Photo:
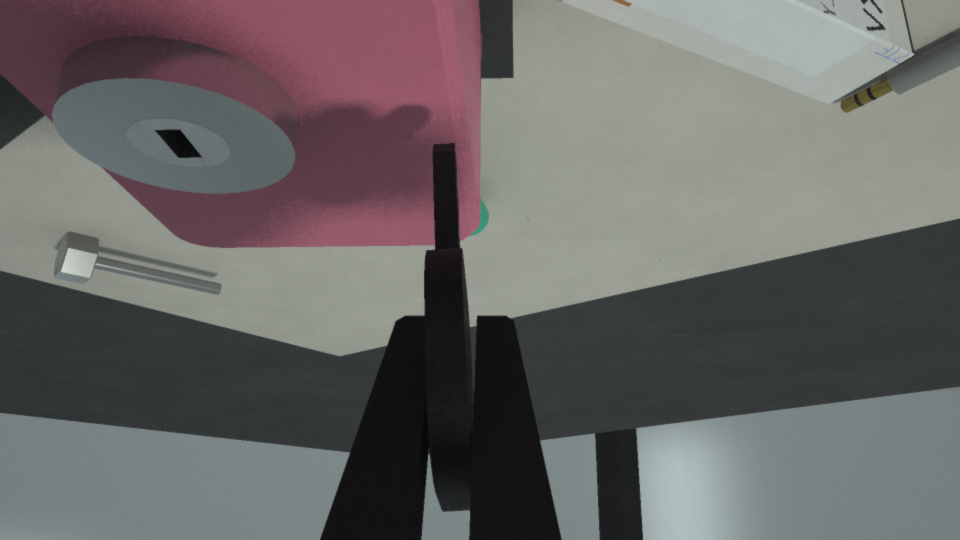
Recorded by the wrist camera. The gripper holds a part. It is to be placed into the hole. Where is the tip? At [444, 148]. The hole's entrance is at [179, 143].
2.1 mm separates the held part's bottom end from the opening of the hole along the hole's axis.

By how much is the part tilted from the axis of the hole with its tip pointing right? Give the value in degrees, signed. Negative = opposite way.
-1
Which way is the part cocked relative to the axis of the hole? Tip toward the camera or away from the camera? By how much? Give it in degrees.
Away, 9°
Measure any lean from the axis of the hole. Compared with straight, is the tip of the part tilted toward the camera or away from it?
The tip is tilted 9° away from the camera.
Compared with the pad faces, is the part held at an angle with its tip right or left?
Left
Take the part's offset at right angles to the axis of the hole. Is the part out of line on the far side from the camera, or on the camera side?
On the camera side, 11.5 mm.
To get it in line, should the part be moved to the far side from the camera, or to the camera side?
To the far side from the camera, 11.5 mm.
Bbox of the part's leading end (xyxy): [433, 142, 455, 154]
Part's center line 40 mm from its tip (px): [456, 468]
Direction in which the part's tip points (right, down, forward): [-0.05, -0.88, 0.48]
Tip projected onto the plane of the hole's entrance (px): [445, 133]
